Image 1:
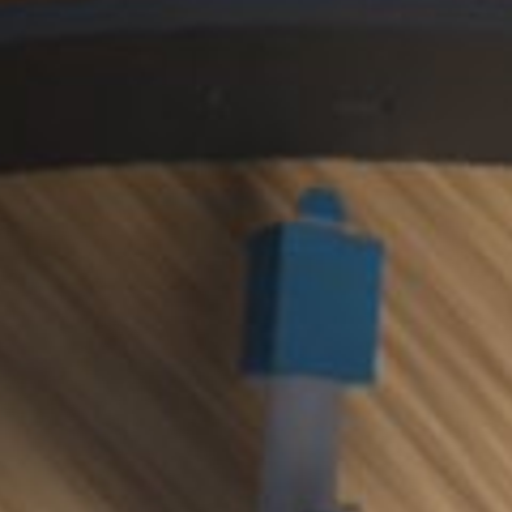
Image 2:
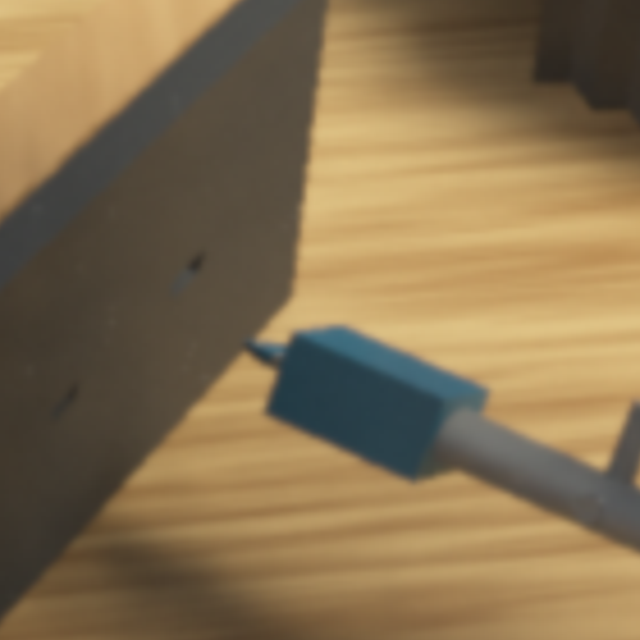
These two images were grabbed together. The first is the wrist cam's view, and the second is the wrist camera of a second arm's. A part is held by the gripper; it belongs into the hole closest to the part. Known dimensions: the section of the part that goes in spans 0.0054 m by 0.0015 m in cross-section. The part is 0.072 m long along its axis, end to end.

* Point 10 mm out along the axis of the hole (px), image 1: (362, 204)
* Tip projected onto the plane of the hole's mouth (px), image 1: (319, 110)
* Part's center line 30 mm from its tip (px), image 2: (585, 495)
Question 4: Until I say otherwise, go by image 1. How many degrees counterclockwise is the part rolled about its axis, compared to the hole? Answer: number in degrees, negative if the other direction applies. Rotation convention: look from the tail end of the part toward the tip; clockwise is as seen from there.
-28
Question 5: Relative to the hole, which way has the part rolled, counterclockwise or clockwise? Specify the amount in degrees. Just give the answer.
Clockwise, 28°
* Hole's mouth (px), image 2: (187, 276)
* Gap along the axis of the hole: 8.1 mm
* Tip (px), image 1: (320, 188)
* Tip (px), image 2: (251, 345)
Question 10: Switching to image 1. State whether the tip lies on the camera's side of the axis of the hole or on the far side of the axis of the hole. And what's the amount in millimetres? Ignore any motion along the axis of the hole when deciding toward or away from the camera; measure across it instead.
Far side, 1.0 mm
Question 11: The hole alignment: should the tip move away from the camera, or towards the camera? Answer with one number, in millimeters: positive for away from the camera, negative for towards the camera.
-1.0
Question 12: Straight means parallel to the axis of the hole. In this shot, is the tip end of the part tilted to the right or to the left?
It's tilted to the right.
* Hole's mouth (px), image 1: (361, 106)
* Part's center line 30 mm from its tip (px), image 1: (296, 502)
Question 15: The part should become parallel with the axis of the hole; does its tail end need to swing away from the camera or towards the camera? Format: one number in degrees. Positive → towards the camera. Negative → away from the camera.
0
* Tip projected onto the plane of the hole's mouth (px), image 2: (163, 310)
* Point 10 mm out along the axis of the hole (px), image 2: (294, 317)
